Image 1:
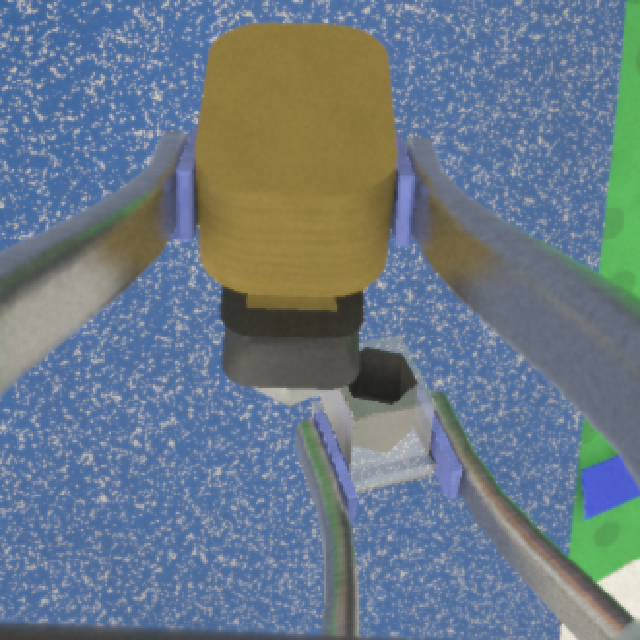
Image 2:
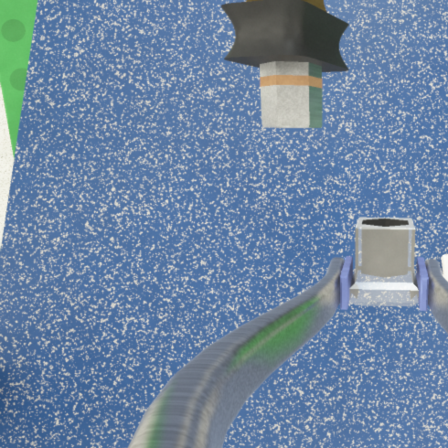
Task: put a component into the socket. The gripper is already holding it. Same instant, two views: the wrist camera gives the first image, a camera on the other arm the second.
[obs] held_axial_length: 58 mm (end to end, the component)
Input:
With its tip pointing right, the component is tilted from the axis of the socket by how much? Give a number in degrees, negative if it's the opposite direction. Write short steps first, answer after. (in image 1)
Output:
Tip at [290, 372]
50 mm back along its center line: [296, 144]
If it were straight, that would be at [296, 144]
The difference has a component of 0.0 px left
At about 6.78 px/mm, that's 0.0 / 6.78 = 0.0 mm
Its tail end leans asin(0.0 / 50) = 0° that way
Answer: 0
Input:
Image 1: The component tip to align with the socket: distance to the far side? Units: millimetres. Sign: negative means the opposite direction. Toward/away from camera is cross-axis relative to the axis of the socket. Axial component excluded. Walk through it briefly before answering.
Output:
Image 1: tip at [290, 372], socket at [378, 375]
Image 2: tip at [292, 127], socket at [385, 222]
Let g be the gap along the axis, d the offset away from image 1's camera, and s the offset to the right in image 1
s ≈ -16.7 mm
In image 1 it looks -1.4 mm out along the axis: 0.67 g + 0.75 d + 0.04 s = -1.4
In image 2 it looks 24.5 mm out along the axis: 0.99 g + 0.15 d - 0.06 s = 24.5
Solving: g = 27.6 mm, d = -25.7 mm
Answer: +25.7
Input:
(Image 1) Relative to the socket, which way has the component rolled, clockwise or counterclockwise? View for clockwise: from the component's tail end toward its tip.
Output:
clockwise
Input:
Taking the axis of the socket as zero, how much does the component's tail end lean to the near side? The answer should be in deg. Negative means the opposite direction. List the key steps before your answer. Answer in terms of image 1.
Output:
If it were straight, the component would be seen about 42° from end-on
It's seen about 42° from end-on
Its tail end leans 42 - 42 = 0°
Answer: 0
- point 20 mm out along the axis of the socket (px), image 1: [385, 306]
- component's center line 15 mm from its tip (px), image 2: [290, 67]
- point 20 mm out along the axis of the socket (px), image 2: [386, 155]
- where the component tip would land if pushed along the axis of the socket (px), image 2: [295, 231]
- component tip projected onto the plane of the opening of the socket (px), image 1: [287, 470]
